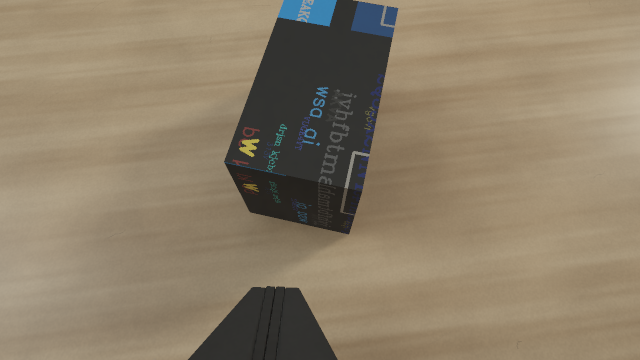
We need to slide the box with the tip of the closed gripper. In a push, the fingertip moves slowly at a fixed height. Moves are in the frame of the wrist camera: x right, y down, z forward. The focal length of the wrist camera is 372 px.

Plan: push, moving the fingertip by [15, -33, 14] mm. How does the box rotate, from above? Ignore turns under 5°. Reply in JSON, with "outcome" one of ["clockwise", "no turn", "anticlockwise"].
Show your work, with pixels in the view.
The push goes from [276, 306] to [334, 175].
In the view, it goes mostly up.
The center of mass is at [319, 116]. Projected to the push's height, it's at [319, 103].
The push's line passes right of the center of mass.
Pushing up, right of the center of mass, turns it counterclockwise.
Answer: {"outcome": "anticlockwise"}

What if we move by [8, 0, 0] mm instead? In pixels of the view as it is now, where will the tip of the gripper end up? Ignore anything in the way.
[306, 306]

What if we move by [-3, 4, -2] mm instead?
[264, 326]
